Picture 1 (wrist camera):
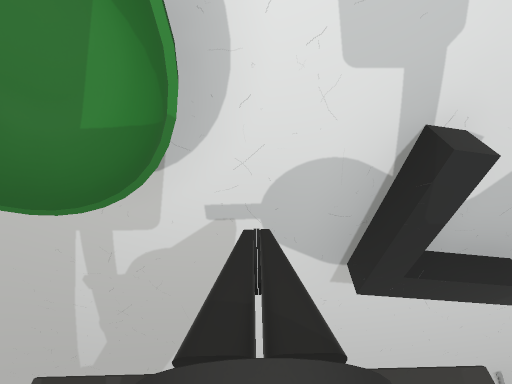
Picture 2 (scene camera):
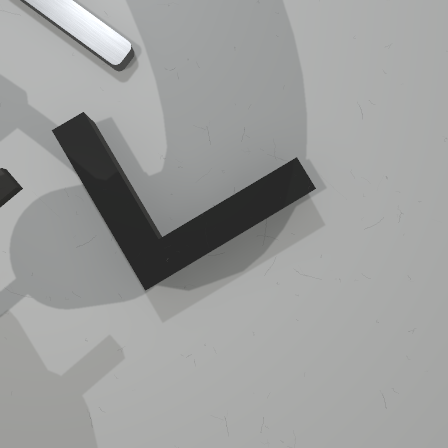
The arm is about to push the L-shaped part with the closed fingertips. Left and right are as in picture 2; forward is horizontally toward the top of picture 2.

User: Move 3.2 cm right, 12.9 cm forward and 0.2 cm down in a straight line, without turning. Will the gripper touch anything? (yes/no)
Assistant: no
